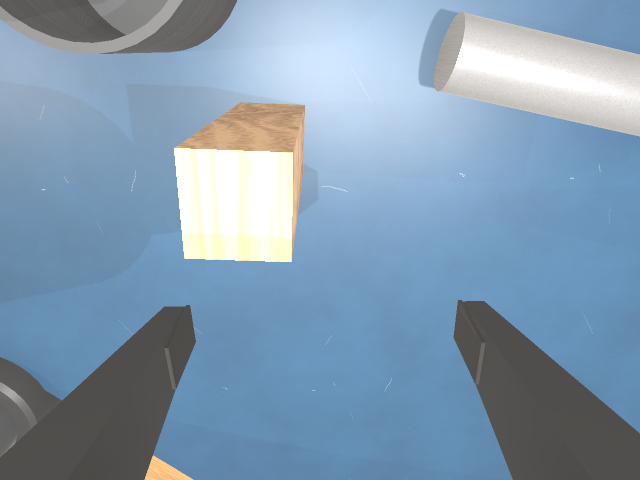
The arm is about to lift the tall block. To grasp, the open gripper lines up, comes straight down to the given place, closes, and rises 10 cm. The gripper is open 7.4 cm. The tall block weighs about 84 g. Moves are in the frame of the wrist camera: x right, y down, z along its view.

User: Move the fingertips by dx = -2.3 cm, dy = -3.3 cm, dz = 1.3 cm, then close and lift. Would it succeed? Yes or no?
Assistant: Yes
